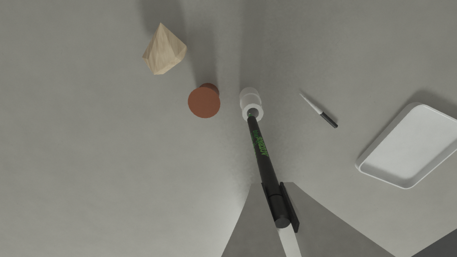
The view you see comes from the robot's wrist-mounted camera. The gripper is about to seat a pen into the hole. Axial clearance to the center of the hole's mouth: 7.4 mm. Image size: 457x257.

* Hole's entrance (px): (252, 113)
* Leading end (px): (249, 113)
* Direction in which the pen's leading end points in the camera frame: [-0.01, -0.45, 0.89]
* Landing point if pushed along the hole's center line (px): (249, 111)

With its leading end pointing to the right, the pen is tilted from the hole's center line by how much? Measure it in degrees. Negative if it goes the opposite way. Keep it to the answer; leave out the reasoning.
-2

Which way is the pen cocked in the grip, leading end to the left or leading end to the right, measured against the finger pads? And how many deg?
Right, 1 deg

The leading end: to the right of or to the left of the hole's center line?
Left

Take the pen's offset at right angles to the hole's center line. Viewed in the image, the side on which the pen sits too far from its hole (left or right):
Left
